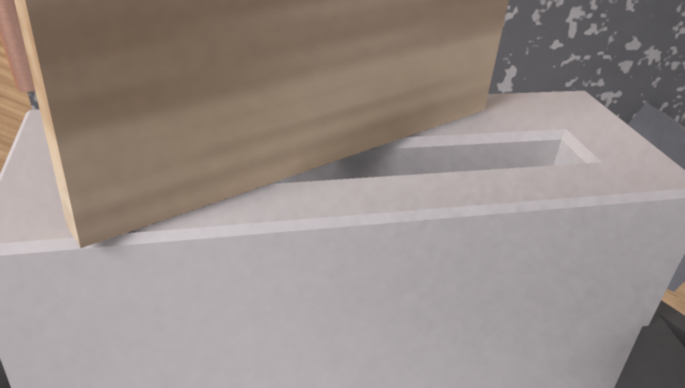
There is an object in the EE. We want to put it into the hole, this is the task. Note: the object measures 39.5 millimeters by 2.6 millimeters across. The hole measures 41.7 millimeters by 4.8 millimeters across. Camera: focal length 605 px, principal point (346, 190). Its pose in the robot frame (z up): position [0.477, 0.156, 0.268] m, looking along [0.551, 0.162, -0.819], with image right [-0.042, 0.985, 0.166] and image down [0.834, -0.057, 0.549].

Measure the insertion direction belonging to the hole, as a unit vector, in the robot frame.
[1.00, -0.03, -0.02]
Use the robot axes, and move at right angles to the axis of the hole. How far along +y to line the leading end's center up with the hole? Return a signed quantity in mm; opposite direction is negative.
+4
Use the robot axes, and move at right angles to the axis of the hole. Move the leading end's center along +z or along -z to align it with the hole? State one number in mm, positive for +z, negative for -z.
0
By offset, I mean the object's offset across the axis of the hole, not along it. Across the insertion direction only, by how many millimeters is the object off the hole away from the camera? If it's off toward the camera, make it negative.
-1 mm
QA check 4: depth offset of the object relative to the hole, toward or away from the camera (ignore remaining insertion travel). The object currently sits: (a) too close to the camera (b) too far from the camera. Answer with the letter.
a
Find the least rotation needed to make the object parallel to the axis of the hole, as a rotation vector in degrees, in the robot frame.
[0, 0, 0]
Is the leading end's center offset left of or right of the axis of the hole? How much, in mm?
left, 4 mm
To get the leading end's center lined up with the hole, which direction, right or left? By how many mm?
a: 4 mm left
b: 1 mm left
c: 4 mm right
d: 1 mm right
c
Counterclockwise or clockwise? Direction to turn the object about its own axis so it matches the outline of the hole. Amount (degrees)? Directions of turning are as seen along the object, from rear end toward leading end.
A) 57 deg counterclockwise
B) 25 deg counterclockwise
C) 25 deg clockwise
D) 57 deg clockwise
C
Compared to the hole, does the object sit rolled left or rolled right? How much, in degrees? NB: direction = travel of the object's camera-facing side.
right, 25 deg
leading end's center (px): (316, 159)
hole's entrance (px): (361, 157)
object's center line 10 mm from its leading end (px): (322, 44)
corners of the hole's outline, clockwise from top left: (105, 156), (563, 133), (590, 158), (99, 189)
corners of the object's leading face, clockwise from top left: (67, 229), (464, 101), (484, 111), (81, 250)
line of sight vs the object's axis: 59 deg
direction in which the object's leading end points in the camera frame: [-0.07, 0.83, 0.56]
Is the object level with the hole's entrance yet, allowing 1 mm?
yes
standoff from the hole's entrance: 0 mm
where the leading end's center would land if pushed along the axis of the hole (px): (316, 160)
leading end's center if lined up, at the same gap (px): (361, 156)
